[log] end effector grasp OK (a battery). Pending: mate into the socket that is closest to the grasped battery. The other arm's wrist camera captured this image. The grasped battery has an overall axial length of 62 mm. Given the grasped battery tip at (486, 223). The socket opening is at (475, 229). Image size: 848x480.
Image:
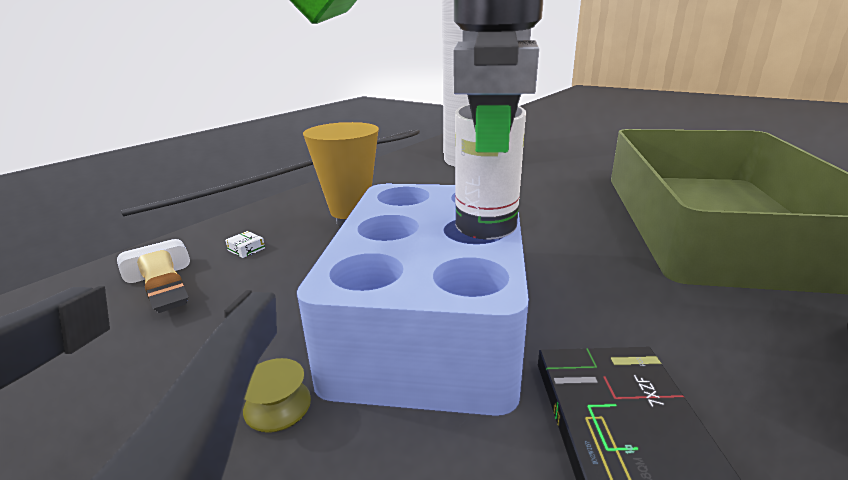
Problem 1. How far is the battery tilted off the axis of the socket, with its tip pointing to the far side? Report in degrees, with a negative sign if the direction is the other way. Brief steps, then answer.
If it were straight, the battery would be seen about 65° from end-on
It's seen about 60° from end-on
Its tail end leans 65 - 60 = 5° to the near side, so its tip points to the far side
Answer: 5

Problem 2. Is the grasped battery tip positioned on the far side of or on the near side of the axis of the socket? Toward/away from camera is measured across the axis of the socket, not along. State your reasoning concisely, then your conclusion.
Tip at (486, 223), socket at (475, 229)
Gap along the axis ≈ 1.5 mm
Pushed straight in, it lands at (486, 226)
Its miss has a component of 3.8 px to the far side
Scale that way ≈ 0.79 px/mm
Offset = 3.8 / 0.79 = 4.8 mm
Answer: far side

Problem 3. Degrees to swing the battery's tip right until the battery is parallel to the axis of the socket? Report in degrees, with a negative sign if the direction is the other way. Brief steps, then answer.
Tip at (486, 223)
30 mm back along its center line: (488, 172)
If it were straight, that would be at (488, 170)
The difference has a component of 0.0 px left
At about 1.99 px/mm, that's 0.0 / 1.99 = 0.0 mm
Its tail end leans asin(0.0 / 30) = 0° that way
Answer: 0

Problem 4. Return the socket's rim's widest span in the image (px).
63

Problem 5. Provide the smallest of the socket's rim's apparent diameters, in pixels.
27

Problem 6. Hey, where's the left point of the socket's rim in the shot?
(443, 229)

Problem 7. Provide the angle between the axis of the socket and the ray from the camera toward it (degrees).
65

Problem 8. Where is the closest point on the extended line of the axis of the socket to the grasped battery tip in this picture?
(475, 227)
